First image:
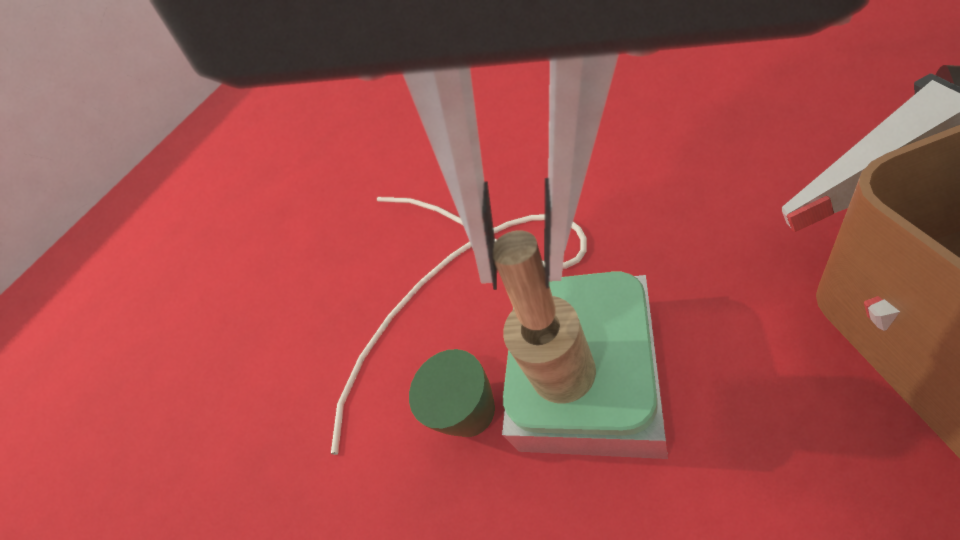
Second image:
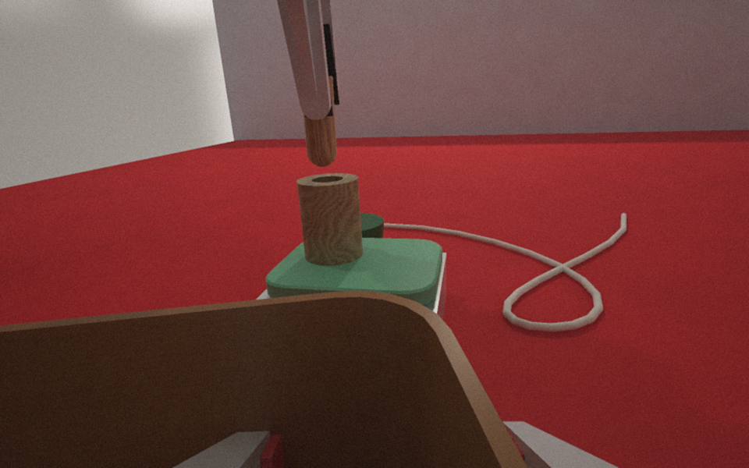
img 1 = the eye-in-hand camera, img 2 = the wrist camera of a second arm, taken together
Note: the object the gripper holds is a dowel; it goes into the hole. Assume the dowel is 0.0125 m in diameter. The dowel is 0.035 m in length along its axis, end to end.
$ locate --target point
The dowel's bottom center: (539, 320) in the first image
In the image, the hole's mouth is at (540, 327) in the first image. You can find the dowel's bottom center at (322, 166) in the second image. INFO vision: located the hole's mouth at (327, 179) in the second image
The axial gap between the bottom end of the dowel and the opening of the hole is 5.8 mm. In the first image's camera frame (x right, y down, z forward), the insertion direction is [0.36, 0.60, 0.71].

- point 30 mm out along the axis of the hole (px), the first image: (513, 274)
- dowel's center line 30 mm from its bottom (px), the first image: (518, 260)
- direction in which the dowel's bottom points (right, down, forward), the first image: [0.29, 0.64, 0.71]
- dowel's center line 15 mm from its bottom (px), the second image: (320, 129)
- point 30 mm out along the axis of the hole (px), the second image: (321, 105)
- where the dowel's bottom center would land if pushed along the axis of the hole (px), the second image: (324, 179)
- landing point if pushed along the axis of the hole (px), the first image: (543, 329)
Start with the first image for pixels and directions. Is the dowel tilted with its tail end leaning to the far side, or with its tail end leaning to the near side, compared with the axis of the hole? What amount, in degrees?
0°
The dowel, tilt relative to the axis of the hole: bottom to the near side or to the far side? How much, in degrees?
0°
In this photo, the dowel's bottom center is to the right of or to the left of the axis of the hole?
right
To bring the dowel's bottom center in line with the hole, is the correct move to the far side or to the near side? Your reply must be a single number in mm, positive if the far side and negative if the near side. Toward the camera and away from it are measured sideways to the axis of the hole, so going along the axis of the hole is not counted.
2
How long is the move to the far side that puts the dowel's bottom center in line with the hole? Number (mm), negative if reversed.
2
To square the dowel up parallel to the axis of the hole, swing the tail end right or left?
left
